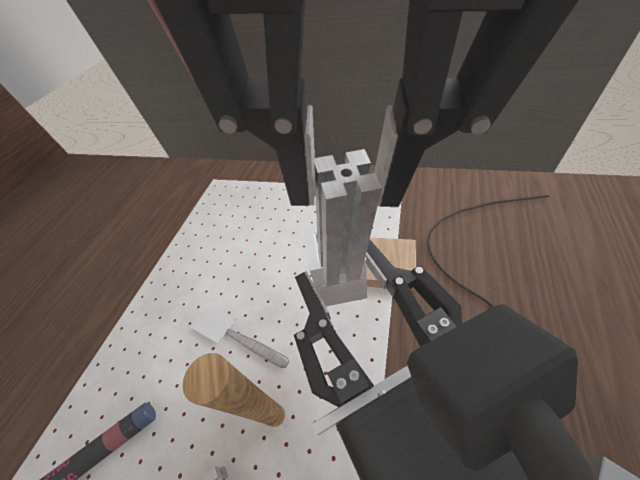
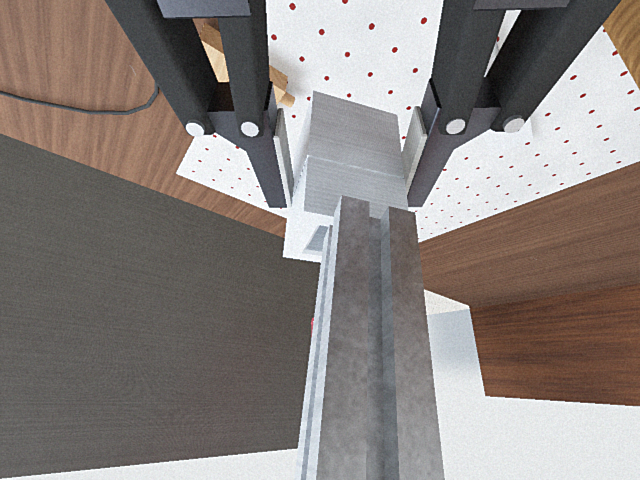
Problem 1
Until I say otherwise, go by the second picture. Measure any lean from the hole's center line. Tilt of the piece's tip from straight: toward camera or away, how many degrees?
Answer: Away, 9°
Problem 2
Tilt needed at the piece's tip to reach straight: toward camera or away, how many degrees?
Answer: Toward, 9°
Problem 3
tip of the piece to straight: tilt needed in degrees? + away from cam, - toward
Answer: -9°
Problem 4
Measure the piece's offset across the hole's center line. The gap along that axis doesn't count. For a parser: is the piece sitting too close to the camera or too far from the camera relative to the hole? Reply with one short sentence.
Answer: It is too close to the camera.
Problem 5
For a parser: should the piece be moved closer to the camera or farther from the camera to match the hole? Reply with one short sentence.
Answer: It should be moved farther from the camera.
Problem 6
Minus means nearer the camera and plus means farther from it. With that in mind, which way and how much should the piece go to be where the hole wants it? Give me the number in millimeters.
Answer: +20.8 mm
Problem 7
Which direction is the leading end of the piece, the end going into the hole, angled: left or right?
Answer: right
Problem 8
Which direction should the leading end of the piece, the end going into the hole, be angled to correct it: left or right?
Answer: left
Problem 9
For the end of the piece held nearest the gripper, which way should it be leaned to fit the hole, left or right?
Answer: right
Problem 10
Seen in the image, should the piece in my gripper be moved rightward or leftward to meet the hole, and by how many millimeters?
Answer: Leftward, 8.2 mm
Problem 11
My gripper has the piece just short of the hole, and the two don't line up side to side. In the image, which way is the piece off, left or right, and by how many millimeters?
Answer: Right, 8.2 mm
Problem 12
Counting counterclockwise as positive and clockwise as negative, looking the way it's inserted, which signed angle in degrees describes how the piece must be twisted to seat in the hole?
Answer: -4°
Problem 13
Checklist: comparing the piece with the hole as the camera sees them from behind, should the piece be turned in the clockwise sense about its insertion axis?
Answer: Yes
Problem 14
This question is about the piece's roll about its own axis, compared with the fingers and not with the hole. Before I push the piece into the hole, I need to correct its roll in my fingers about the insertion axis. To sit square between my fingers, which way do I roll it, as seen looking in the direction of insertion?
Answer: Clockwise
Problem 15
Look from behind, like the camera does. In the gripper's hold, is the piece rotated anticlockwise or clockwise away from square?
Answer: It's rotated anticlockwise by 15 degrees.
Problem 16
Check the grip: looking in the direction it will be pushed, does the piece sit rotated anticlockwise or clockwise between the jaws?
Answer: It sits rotated anticlockwise between the jaws.
